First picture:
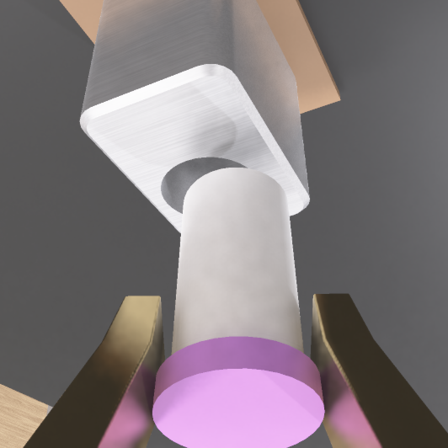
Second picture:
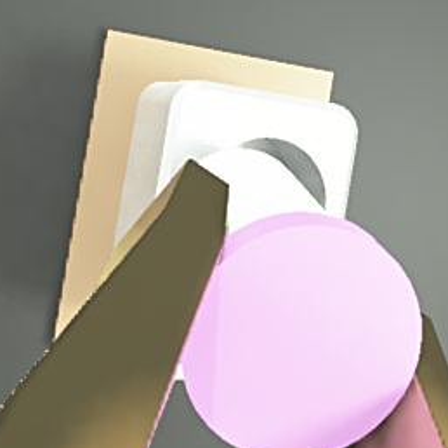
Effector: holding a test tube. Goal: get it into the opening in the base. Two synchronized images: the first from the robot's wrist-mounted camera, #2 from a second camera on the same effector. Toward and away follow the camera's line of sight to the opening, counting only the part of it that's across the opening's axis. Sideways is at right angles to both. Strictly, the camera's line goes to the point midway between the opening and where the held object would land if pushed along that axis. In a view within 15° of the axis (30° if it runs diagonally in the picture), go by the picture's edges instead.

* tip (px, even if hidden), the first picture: (235, 205)
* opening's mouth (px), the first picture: (210, 190)
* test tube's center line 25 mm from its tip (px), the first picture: (236, 276)
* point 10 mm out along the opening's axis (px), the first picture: (210, 218)
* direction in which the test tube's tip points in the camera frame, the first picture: [-0.01, -0.67, 0.74]
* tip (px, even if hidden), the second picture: (236, 215)
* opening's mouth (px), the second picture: (266, 201)
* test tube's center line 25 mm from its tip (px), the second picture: (257, 256)
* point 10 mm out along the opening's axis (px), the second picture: (279, 207)
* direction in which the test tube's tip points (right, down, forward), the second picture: [-0.20, -0.15, 0.97]
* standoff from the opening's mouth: 10 mm
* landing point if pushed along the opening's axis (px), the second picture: (224, 208)
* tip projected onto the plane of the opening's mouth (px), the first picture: (235, 175)
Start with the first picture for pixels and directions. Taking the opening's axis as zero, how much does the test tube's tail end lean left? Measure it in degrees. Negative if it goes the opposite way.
1
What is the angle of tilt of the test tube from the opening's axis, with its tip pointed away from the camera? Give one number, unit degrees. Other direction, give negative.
10
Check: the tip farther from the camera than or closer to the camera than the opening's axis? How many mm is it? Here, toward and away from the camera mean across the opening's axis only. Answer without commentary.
6 mm closer
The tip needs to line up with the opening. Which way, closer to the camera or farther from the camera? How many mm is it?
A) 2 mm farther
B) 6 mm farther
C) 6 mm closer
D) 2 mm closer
B
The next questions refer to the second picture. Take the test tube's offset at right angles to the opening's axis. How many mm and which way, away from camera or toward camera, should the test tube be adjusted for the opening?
8 mm away from the camera.
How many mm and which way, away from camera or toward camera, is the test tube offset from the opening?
8 mm toward the camera.
